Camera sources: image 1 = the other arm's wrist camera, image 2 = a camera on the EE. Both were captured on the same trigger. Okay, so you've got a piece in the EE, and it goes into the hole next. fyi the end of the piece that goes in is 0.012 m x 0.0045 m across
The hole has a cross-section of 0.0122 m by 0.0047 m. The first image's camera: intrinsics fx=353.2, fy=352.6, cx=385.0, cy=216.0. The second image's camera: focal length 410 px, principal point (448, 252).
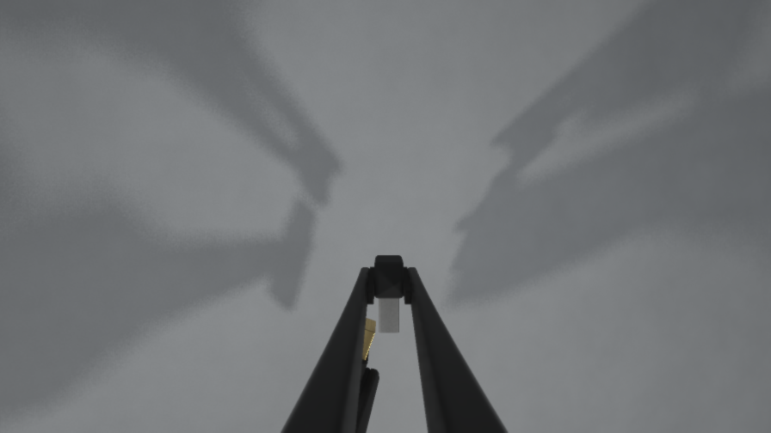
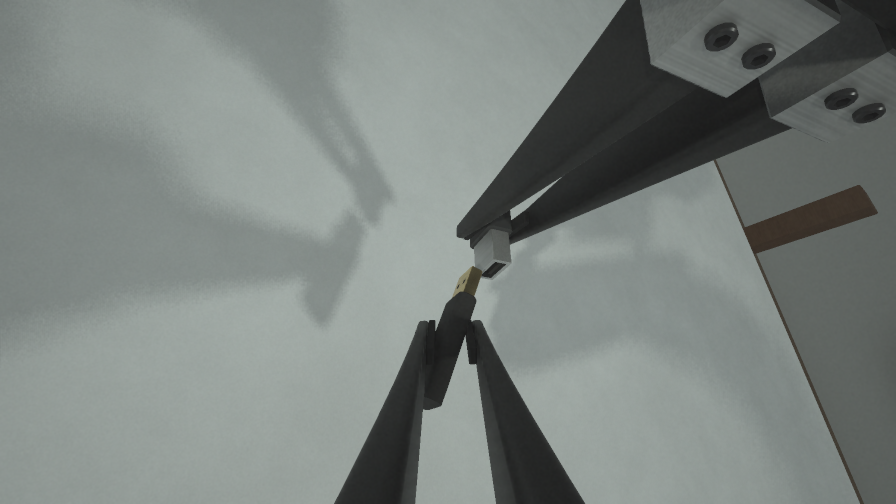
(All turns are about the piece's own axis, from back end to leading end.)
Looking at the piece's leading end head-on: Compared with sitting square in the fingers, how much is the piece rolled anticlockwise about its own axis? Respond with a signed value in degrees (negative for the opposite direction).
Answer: +24
